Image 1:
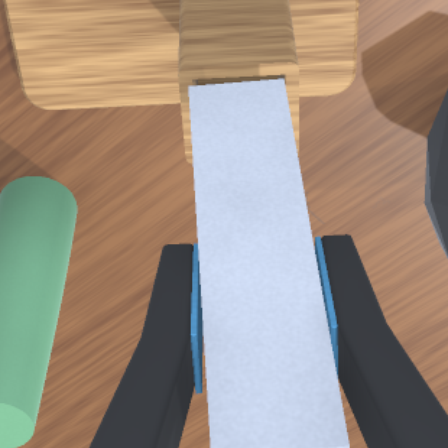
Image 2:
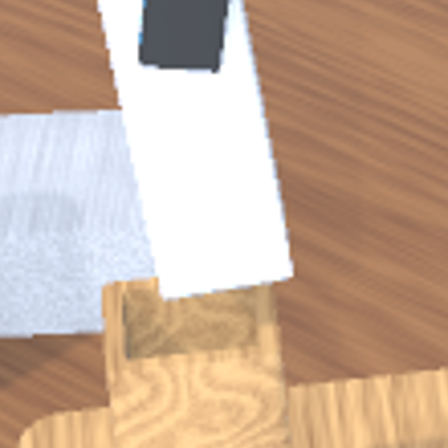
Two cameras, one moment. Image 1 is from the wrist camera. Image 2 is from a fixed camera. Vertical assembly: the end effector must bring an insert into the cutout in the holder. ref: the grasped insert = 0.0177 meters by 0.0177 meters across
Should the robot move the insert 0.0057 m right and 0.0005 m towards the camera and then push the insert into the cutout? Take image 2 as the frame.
Not yet. That move goes the wrong way. Swing the insert's tail end 4° right and 2° away from the camera, pivoting on its leading end. Move the insert 0.0057 m left and 0.0005 m towards the camera. Then guide it straight in.
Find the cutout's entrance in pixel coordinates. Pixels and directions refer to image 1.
[240, 115]
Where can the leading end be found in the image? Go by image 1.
[237, 115]
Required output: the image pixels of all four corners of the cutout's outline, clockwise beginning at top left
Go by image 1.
[192, 79], [285, 74], [286, 149], [198, 153]
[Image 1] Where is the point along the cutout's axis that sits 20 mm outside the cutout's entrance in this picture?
[244, 176]
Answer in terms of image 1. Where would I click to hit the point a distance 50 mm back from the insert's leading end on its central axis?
[261, 318]
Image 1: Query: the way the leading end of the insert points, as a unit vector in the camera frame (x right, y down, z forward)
[-0.07, -0.68, 0.73]
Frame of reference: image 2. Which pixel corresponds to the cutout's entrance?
[189, 318]
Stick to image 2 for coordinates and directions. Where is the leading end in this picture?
[225, 259]
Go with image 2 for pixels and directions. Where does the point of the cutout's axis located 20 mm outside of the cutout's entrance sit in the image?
[174, 192]
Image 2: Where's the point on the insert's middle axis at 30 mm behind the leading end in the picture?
[186, 73]
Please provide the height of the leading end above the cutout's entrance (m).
0.0083 m
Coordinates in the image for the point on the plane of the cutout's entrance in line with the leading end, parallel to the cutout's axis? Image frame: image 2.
[231, 311]
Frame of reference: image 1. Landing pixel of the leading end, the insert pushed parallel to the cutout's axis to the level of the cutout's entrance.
[236, 91]
